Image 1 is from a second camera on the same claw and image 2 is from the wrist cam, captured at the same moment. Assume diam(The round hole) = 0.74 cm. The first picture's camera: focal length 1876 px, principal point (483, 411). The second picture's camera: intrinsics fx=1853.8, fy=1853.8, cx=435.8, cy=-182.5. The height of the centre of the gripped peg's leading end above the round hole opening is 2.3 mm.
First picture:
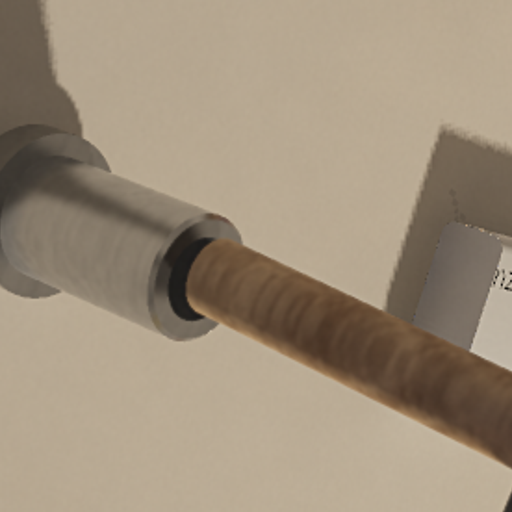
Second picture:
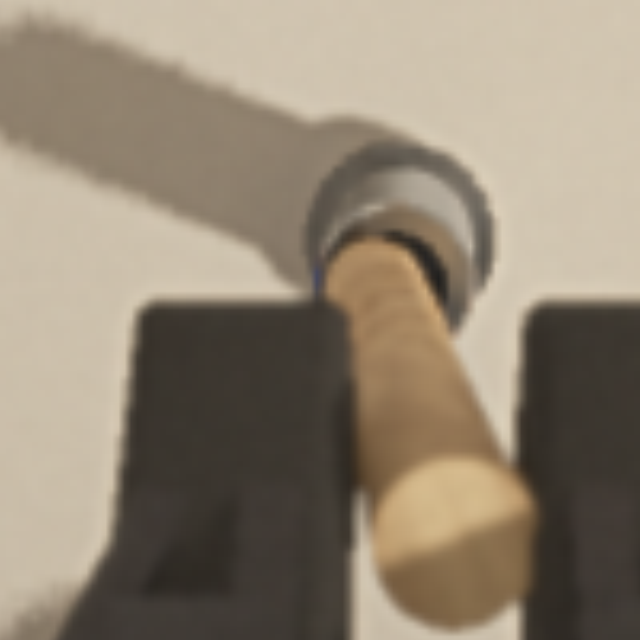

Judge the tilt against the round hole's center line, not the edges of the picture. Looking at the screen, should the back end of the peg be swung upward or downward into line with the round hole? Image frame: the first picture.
upward
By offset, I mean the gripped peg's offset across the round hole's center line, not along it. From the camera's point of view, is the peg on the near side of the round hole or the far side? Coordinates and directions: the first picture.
The near side.
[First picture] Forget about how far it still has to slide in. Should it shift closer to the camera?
No
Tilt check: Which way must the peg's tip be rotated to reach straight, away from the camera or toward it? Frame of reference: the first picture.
The tip must be rotated 5° away from the camera.
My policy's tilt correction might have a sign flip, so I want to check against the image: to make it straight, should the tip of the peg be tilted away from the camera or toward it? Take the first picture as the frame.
The tip should be tilted away from the camera.
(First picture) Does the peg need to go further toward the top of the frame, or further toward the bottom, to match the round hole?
Further toward the bottom
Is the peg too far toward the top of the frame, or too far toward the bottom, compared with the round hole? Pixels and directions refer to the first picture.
Too far toward the top
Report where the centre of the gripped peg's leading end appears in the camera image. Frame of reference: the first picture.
(214, 275)
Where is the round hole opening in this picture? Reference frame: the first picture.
(200, 279)
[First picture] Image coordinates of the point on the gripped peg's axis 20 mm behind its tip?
(401, 366)
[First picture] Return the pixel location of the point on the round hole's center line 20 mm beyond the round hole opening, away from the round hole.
(377, 353)
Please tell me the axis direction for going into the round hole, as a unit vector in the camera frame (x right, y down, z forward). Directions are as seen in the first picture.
[-0.78, -0.33, 0.54]
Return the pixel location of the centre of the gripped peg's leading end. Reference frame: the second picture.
(373, 290)
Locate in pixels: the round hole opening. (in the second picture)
(395, 285)
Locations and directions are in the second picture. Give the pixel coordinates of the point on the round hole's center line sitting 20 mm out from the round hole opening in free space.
(387, 349)
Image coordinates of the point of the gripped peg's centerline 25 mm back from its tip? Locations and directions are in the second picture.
(402, 378)
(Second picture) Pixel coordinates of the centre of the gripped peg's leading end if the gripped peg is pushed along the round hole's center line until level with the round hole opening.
(374, 284)
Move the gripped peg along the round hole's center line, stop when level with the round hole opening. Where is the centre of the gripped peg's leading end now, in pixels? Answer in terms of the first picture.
(195, 267)
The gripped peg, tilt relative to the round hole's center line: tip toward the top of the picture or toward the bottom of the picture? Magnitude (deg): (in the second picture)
0 degrees
